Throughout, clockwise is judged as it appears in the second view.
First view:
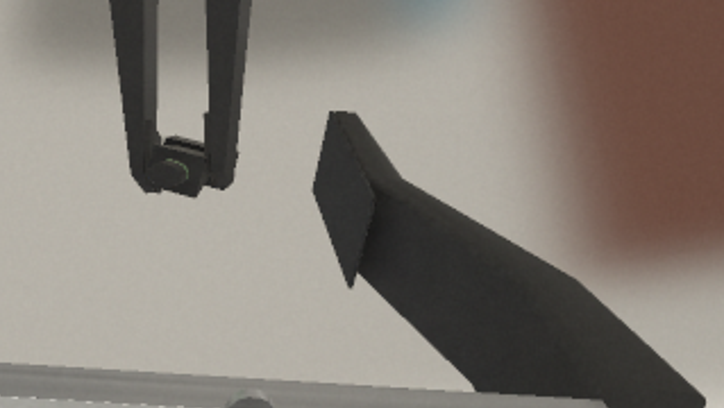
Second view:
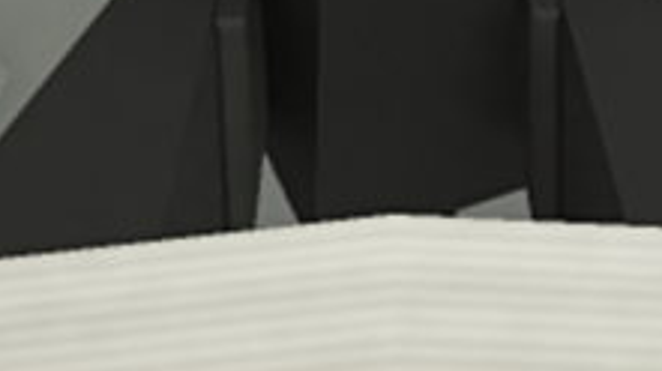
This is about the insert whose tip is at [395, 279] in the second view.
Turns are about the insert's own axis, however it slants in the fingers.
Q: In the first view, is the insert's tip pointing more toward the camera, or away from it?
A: toward
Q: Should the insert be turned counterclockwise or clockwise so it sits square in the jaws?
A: clockwise
